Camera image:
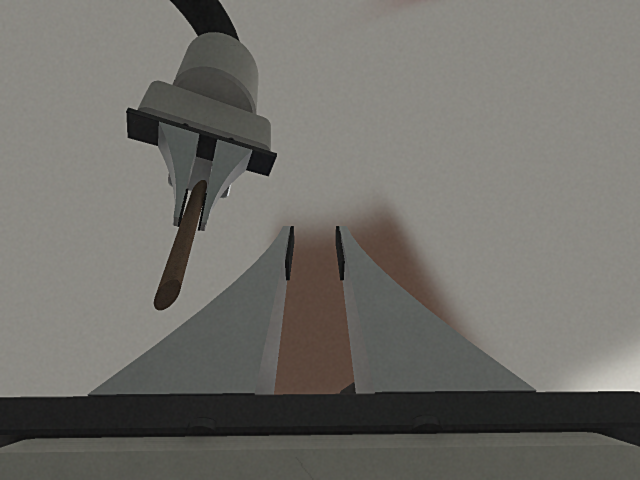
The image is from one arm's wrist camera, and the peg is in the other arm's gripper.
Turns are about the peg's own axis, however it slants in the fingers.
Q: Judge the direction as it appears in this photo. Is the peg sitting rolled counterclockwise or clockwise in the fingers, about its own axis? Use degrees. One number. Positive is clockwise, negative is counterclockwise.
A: 14
